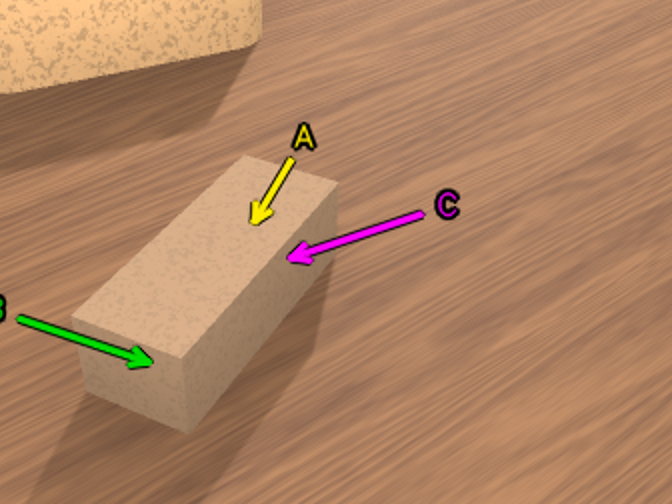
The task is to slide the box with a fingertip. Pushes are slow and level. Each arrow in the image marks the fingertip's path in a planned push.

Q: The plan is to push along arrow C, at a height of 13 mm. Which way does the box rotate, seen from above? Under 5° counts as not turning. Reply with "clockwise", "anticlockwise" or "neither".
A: anticlockwise
